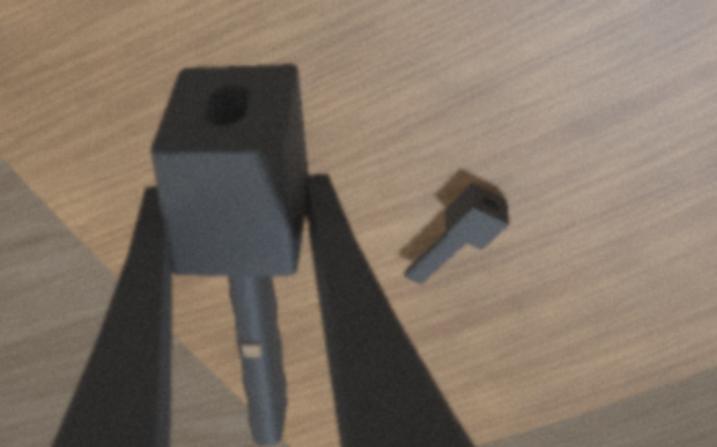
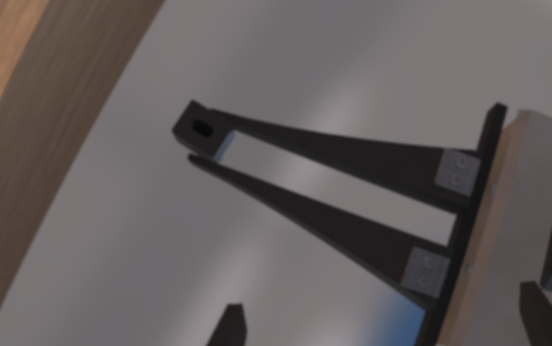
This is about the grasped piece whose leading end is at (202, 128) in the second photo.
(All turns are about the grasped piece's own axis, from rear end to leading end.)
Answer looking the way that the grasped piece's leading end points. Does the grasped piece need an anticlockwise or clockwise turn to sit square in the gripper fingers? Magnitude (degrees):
clockwise, 10°

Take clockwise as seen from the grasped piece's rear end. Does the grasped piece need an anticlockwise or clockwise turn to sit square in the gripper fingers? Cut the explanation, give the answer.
clockwise

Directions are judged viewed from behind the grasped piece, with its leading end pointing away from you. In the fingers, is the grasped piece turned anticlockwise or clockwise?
anticlockwise

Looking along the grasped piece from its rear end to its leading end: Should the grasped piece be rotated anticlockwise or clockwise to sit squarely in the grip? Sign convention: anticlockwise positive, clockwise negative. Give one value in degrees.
-10
